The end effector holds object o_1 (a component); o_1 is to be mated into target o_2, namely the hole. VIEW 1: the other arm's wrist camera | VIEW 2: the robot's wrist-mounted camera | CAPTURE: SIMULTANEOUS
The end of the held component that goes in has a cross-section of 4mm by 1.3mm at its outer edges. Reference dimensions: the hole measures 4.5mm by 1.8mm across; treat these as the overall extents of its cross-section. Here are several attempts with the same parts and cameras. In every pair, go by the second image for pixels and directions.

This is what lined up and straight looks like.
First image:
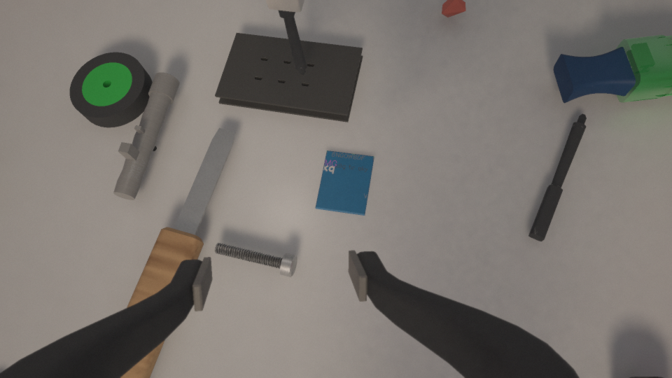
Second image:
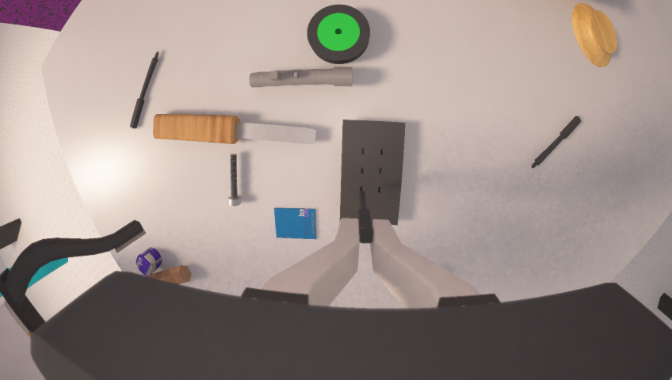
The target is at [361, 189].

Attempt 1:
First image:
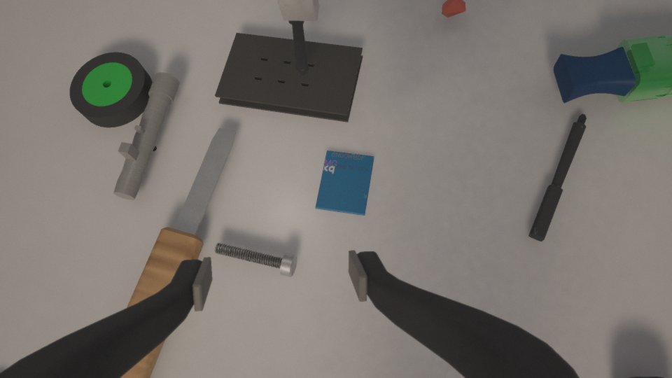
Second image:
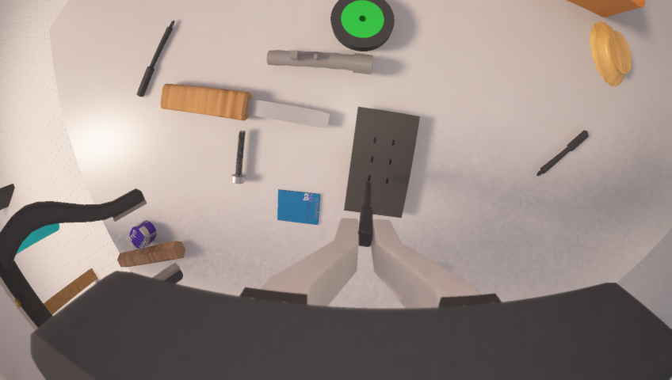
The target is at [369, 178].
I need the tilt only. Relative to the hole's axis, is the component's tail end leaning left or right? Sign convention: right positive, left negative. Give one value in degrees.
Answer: -3

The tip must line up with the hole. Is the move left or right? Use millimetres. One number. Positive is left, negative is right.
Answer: -1

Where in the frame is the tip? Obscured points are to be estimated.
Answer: [368, 182]

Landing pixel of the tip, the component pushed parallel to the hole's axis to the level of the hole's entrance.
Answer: [367, 178]

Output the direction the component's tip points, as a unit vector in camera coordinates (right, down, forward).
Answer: [0.13, -0.36, 0.93]

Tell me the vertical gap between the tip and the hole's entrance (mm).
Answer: 11 mm

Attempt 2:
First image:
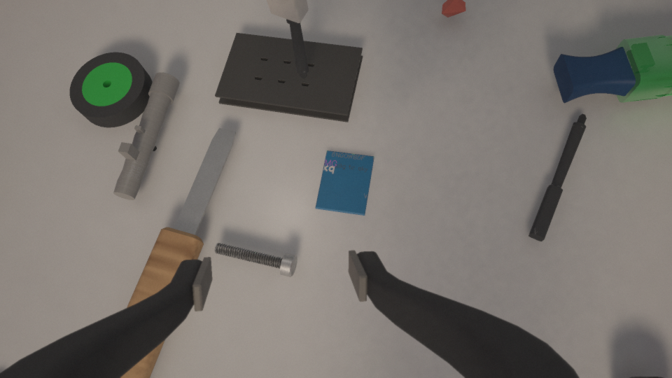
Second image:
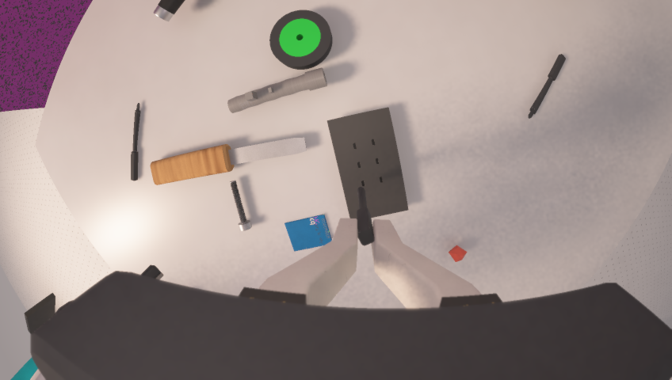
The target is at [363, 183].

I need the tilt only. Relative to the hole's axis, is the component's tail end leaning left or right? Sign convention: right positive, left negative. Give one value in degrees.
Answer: 1

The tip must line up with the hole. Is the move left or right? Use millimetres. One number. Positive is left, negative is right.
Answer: -2

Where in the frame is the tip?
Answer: [361, 188]

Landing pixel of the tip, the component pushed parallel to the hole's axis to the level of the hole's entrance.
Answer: [360, 185]

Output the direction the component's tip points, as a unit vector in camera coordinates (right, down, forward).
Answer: [0.06, -0.29, 0.96]

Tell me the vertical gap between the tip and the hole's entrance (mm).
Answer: 9 mm

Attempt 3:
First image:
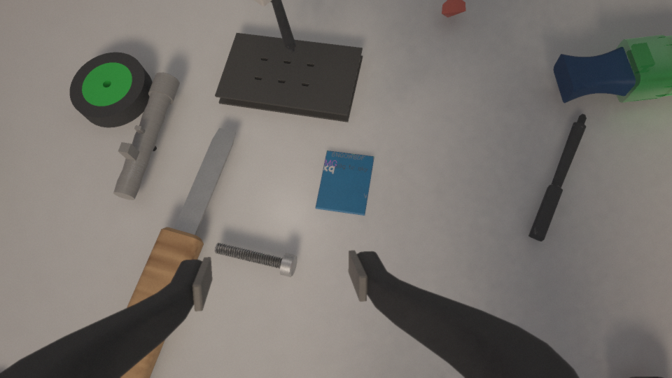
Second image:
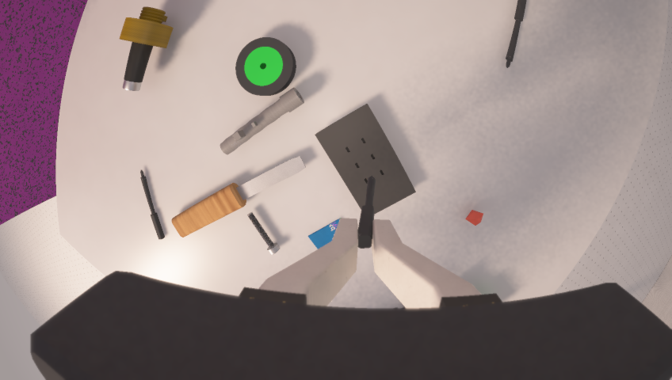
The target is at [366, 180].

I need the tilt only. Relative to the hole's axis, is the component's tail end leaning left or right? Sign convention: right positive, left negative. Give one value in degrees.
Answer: -7

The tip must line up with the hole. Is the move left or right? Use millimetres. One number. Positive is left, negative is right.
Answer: 5

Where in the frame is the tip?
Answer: [372, 177]

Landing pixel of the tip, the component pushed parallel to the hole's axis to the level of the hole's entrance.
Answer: [370, 169]

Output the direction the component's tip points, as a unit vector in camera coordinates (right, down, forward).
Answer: [0.16, -0.42, 0.89]

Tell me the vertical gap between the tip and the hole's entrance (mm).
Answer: 20 mm

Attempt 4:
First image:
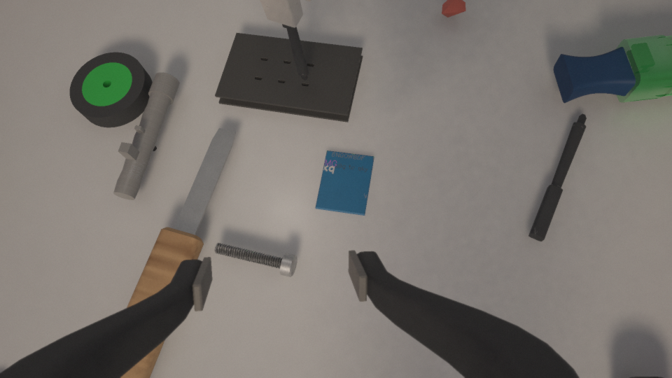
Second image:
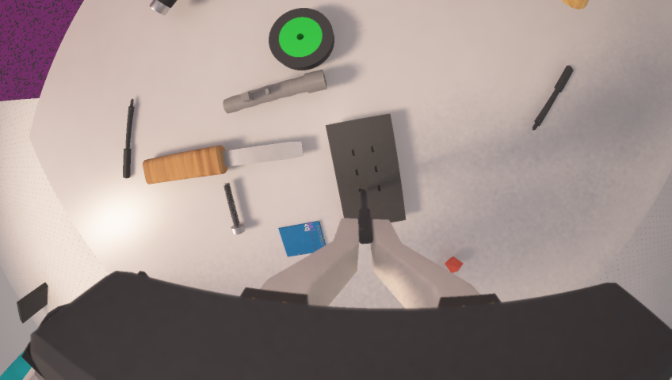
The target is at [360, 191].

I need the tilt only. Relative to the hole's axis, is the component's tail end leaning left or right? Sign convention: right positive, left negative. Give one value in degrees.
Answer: -1

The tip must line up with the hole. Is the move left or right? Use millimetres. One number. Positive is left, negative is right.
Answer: 2

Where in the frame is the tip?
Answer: [363, 191]

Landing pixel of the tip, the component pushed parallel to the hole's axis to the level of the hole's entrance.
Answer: [363, 190]

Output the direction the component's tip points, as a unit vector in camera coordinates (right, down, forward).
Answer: [0.08, -0.26, 0.96]

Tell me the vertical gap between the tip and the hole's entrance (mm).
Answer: 2 mm
